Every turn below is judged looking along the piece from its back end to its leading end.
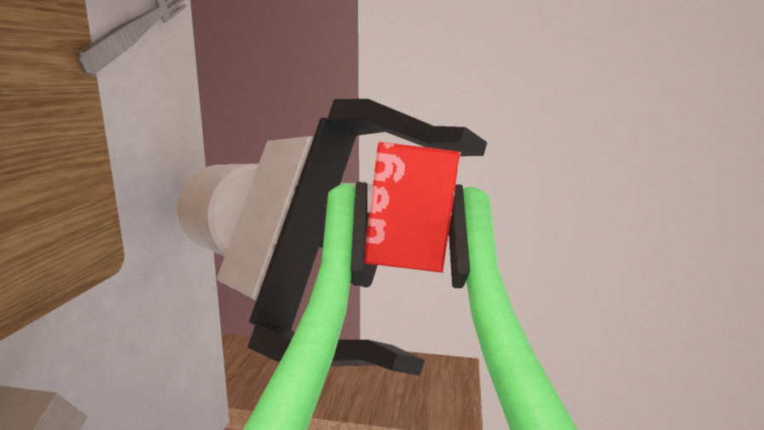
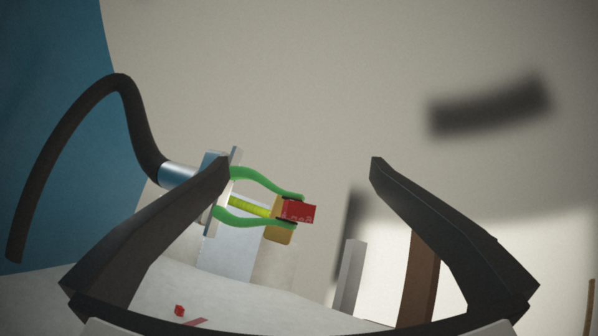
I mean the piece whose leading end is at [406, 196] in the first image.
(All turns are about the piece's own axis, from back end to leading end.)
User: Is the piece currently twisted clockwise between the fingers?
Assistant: Yes
